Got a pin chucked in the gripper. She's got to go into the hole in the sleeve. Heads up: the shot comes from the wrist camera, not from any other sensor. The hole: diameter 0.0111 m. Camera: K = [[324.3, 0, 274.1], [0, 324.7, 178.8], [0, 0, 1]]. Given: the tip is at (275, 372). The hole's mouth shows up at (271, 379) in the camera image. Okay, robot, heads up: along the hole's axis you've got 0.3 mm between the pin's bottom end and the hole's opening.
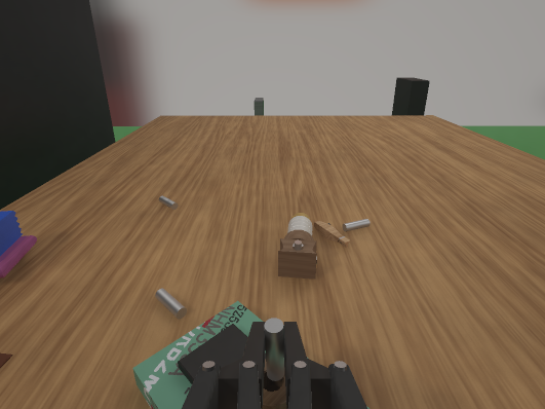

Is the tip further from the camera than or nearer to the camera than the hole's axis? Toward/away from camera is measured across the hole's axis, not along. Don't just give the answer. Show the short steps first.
Tip at (275, 372), hole at (271, 379)
Gap along the axis ≈ 0.3 mm
Pushed straight in, it lands at (275, 372)
Its miss has a component of 6.9 px further from the camera
Scale that way ≈ 1.85 px/mm
Offset = 6.9 / 1.85 = 3.7 mm
Answer: Further
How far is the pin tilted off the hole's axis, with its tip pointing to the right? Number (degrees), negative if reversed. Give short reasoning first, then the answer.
Tip at (275, 372)
30 mm back along its center line: (274, 327)
If it were straight, that would be at (275, 327)
The difference has a component of 1.6 px to the left
At about 2.1 px/mm, that's 1.6 / 2.1 = 0.8 mm
Its top leans asin(0.8 / 30) = 2° that way, so its tip points to the right
Answer: 2
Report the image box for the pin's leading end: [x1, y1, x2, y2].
[266, 364, 284, 380]
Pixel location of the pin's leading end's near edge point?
(275, 381)
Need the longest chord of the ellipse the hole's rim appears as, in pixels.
22 px
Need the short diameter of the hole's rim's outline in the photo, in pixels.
21 px
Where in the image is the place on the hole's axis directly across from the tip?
(271, 379)
